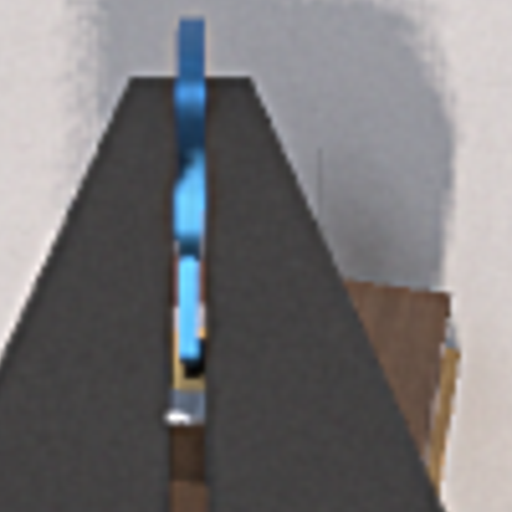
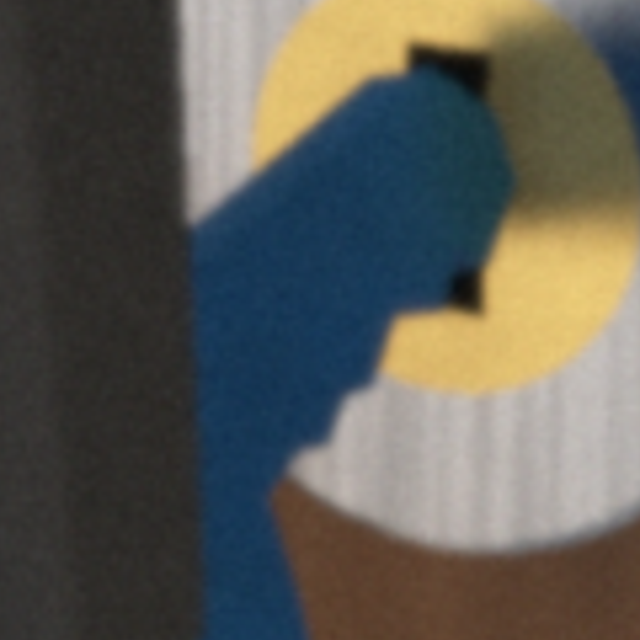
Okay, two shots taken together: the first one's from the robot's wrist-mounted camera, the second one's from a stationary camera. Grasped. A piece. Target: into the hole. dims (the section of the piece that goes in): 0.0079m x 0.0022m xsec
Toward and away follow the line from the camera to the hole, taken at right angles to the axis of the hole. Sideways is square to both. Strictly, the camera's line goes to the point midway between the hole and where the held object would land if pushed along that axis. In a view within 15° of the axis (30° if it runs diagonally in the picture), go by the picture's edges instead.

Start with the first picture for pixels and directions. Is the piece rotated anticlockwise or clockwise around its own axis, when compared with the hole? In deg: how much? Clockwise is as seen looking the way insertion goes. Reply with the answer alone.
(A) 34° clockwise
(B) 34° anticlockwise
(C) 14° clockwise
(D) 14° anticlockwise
D
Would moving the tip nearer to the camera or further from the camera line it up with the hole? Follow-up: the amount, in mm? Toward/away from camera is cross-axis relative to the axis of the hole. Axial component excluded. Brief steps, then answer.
The first picture: tip at (188, 360), hole at (199, 359)
The second picture: tip at (476, 151), hole at (447, 178)
Let g be the gap along the axis, d the offset away from the first picture's camera, and s the offset to the right in the first picture
s ≈ -1.4 mm
In the first picture it looks -0.2 mm out along the axis: 0.77 g + 0.64 d = -0.2
In the second picture it looks -0.4 mm across the axis (down is positive): 0.96 d - 0.28 s = -0.4
Solving: g = 0.4 mm, d = -0.8 mm
=> 0.8 mm further
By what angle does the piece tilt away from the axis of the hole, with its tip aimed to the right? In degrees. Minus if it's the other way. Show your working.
Tip at (188, 360)
30 mm back along its center line: (190, 154)
If it were straight, that would be at (188, 173)
The difference has a component of 1.2 px to the right
At about 8.02 px/mm, that's 1.2 / 8.02 = 0.1 mm
Its rear end leans asin(0.1 / 30) = 0° that way
=> 0
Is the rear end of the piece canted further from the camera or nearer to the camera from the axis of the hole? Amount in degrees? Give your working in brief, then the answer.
If it were straight, the piece would be seen about 50° from end-on
It's seen about 60° from end-on
Its rear end leans 60 - 50 = 10° further from the camera, so its tip points nearer to the camera
=> 10° further
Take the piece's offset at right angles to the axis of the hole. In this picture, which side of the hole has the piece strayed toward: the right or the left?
It has strayed toward the left.
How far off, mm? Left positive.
1.4 mm
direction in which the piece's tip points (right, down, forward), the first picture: [0.00, 0.93, 0.36]
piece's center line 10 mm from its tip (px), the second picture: (332, 279)
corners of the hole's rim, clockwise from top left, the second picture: (407, 39), (490, 50), (486, 317), (403, 304)
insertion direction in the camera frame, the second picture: [0.36, -0.13, 0.92]
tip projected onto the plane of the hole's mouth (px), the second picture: (481, 149)
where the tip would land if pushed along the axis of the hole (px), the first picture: (188, 362)
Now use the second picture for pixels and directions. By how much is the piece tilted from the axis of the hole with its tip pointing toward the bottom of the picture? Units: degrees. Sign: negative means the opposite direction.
-9
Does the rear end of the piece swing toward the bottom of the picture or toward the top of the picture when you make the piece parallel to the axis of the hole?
up
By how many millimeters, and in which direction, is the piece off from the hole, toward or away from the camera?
1.6 mm toward the camera
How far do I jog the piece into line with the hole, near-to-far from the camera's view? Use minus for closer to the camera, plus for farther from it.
+1.6 mm
